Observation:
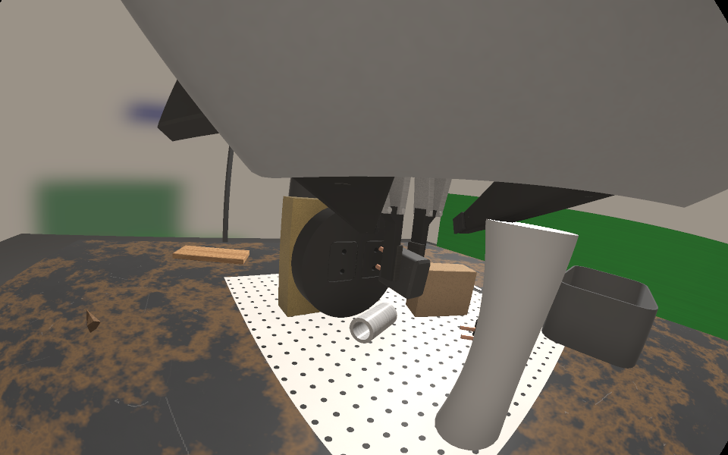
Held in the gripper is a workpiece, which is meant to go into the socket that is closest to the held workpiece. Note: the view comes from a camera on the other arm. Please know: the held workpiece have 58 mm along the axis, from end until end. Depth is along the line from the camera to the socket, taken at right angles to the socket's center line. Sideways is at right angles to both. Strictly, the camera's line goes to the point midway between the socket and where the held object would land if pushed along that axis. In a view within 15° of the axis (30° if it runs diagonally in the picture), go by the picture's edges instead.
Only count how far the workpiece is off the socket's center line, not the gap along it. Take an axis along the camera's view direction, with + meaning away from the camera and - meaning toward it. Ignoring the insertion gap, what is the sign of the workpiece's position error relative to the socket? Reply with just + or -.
+

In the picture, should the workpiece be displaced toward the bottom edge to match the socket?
Yes

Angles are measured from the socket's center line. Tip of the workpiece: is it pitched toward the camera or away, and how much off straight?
Toward, 2.0°

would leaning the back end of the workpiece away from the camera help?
no

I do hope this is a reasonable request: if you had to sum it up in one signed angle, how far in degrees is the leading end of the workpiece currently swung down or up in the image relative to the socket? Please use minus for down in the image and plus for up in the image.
+5.1°
